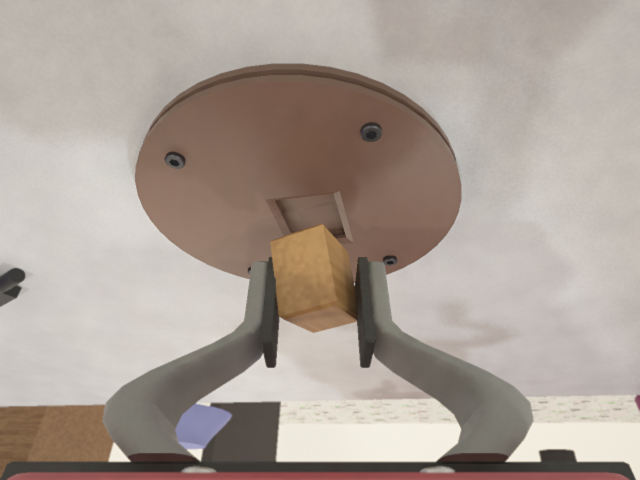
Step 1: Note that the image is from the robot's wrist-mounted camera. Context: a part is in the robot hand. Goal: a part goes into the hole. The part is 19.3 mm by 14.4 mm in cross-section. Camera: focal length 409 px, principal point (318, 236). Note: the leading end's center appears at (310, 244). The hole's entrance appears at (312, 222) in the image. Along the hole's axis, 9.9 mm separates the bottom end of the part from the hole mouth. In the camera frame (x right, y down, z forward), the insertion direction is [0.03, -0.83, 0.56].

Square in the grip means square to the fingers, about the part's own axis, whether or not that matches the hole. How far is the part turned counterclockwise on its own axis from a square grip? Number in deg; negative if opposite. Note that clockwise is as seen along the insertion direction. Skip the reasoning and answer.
22
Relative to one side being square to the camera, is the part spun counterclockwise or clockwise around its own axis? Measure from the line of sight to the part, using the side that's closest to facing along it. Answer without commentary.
Counterclockwise
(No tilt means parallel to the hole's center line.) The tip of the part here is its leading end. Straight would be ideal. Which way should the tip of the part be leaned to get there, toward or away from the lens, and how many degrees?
Away from the lens, 6°
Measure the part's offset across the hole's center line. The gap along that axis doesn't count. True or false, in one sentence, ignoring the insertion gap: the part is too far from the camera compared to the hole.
False, it is not too far from the camera.
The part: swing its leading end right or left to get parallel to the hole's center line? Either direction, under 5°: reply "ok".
Right
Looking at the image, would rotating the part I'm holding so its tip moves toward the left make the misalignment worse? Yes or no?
Yes
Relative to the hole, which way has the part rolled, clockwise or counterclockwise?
Counterclockwise
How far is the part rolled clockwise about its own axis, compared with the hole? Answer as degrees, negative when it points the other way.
-10
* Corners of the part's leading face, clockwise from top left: (274, 239), (320, 223), (343, 249), (302, 261)
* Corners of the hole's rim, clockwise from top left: (274, 203), (333, 196), (346, 240), (294, 244)
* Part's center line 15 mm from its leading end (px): (319, 297)
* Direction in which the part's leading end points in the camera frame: [-0.15, -0.88, 0.45]
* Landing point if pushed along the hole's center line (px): (312, 214)
